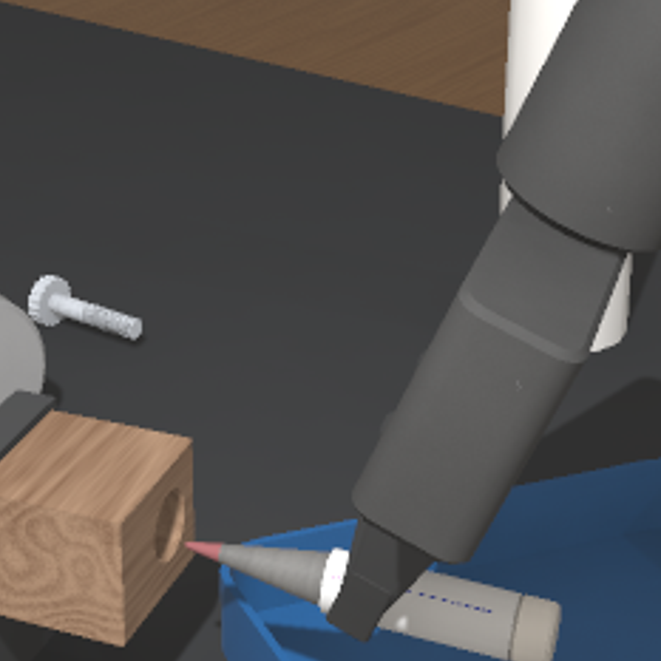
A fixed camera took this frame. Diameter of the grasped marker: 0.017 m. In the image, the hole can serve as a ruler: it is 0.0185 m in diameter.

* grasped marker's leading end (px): [186, 544]
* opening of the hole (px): [170, 525]
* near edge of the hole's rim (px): [158, 522]
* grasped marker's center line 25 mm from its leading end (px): [276, 567]
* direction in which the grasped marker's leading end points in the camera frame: [-0.91, -0.16, 0.38]
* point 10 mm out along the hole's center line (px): [204, 533]
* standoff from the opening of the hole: 5 mm
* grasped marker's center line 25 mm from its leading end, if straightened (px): [274, 564]
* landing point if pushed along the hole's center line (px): [170, 540]
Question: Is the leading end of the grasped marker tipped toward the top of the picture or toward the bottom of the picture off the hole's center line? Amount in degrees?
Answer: up, 1°
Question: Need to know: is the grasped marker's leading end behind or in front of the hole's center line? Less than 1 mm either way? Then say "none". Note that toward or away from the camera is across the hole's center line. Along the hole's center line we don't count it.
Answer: behind
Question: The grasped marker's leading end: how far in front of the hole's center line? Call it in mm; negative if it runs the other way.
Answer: -3
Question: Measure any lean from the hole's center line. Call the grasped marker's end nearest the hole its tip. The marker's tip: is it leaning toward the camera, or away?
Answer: toward
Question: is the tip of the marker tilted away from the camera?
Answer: no
